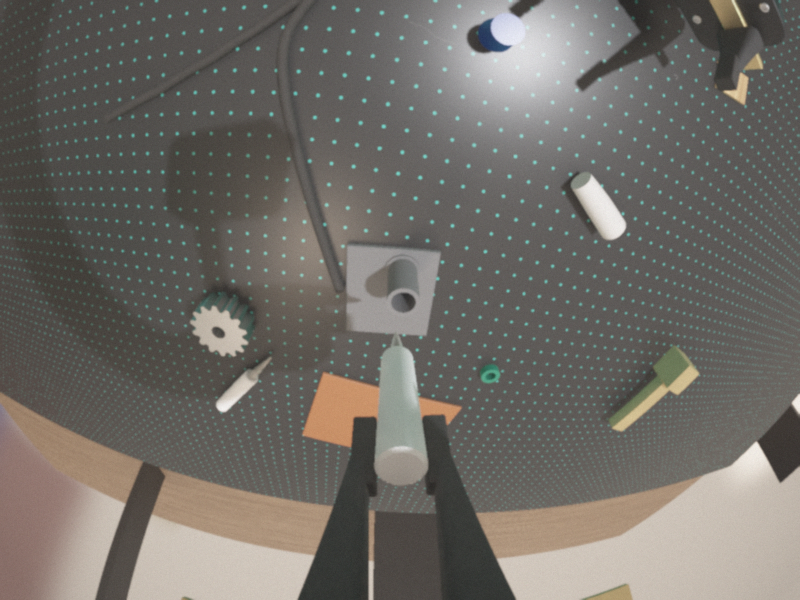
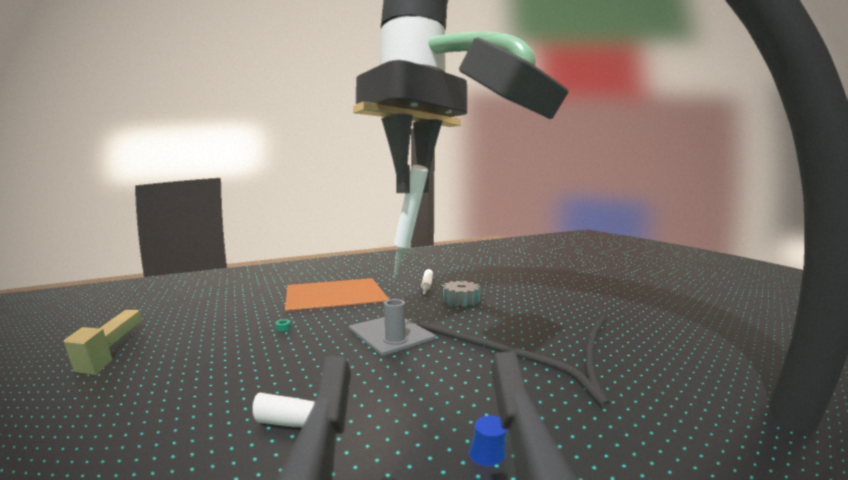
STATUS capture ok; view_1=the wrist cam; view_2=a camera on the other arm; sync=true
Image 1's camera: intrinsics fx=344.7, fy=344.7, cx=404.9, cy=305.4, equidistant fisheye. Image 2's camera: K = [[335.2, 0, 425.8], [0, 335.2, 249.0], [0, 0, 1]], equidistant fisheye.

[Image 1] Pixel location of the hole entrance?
(403, 302)
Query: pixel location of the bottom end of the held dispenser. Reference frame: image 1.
(396, 333)
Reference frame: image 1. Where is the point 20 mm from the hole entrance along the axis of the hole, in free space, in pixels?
(404, 326)
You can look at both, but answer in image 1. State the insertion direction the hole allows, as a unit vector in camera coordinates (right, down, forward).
[-0.02, -0.57, 0.82]
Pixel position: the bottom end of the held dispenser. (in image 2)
(394, 278)
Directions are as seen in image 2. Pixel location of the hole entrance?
(394, 302)
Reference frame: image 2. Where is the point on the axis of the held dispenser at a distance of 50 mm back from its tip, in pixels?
(406, 225)
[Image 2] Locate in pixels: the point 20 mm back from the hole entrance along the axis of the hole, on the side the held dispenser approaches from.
(393, 280)
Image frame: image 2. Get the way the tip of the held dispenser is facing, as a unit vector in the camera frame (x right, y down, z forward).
[-0.23, 0.87, 0.44]
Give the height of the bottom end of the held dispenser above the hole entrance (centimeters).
1.99 cm
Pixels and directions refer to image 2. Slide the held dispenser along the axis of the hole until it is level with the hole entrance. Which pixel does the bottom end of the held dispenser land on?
(394, 300)
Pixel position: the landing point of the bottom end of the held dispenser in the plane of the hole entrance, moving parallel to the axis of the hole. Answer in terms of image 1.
(396, 309)
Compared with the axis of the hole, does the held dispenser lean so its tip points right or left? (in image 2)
left
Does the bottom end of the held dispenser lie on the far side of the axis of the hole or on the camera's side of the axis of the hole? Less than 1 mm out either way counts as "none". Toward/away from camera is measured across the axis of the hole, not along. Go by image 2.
far side
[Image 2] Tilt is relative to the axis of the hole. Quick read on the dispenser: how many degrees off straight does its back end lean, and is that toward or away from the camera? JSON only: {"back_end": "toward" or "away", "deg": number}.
{"back_end": "toward", "deg": 17}
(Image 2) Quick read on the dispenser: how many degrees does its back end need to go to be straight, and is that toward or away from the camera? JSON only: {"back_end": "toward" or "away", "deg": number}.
{"back_end": "away", "deg": 17}
